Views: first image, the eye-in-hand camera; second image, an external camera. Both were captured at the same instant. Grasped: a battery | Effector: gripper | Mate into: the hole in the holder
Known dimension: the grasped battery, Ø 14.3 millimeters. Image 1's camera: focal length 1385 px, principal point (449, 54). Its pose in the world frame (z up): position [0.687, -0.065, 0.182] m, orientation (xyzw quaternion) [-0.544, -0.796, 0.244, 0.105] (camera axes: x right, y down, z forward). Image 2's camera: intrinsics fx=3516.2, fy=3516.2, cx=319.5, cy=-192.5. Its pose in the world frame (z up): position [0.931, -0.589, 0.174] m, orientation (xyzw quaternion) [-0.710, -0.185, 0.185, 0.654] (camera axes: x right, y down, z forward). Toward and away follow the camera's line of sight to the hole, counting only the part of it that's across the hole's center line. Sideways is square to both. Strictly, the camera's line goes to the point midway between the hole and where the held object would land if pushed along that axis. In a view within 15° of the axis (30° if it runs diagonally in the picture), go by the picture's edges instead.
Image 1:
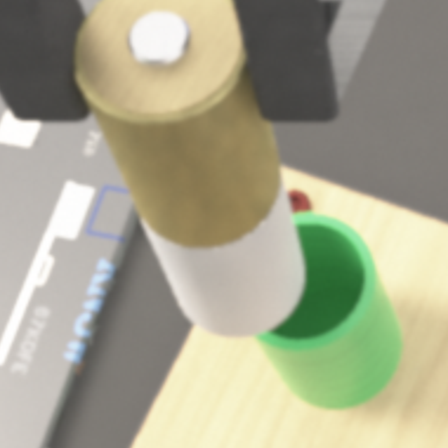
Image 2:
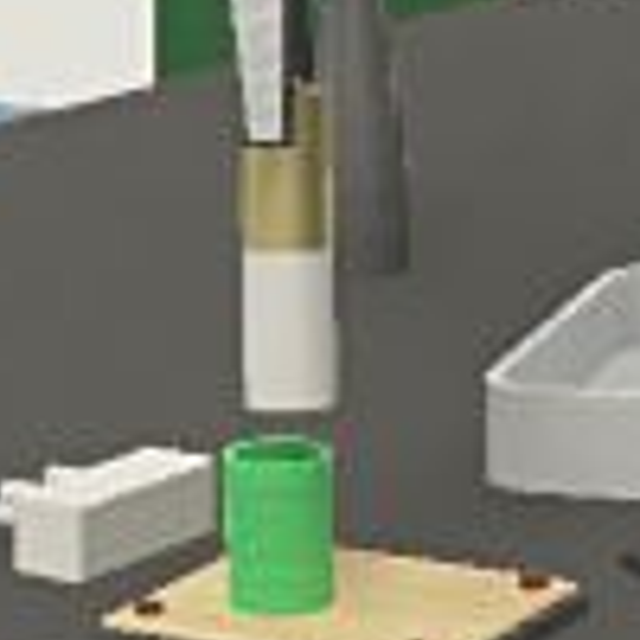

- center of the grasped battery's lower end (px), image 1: (240, 278)
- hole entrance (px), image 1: (303, 279)
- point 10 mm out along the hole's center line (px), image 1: (286, 247)
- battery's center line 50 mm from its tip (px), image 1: (161, 43)
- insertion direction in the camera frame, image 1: [0.10, 0.50, 0.86]
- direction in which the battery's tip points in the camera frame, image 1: [0.00, 0.52, 0.86]
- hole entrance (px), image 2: (277, 452)
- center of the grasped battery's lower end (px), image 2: (290, 406)
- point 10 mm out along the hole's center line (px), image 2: (276, 390)
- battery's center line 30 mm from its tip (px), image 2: (286, 215)
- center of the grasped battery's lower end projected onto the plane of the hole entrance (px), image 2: (292, 461)
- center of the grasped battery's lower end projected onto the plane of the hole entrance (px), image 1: (257, 305)
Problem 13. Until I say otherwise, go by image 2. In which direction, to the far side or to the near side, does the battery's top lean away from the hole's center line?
far side
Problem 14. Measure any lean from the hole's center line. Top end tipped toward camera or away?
away
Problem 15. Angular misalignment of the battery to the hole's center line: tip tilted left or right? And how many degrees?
0.0°
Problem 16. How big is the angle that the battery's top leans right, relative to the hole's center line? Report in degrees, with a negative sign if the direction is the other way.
0.0
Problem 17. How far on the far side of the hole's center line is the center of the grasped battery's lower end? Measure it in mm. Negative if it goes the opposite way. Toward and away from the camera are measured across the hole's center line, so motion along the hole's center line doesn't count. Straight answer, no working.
-5.7
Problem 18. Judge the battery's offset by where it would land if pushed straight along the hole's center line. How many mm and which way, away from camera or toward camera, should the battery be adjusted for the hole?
5.7 mm away from the camera.
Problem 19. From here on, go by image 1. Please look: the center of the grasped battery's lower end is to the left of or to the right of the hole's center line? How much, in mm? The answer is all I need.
left, 6.1 mm
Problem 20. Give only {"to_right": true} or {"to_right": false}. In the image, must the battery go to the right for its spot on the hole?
{"to_right": true}
